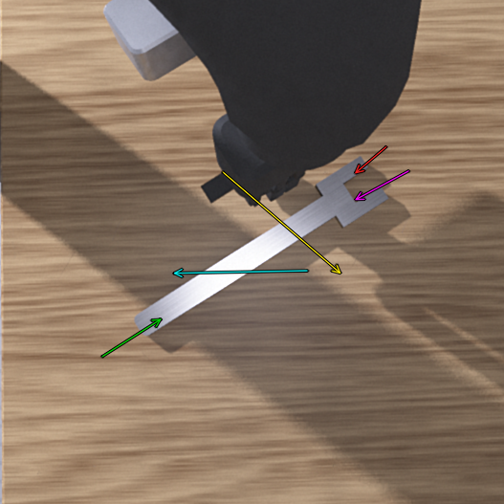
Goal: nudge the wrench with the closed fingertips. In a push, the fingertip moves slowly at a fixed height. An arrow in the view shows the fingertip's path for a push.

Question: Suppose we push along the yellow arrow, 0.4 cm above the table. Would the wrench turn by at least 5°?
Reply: Yes.
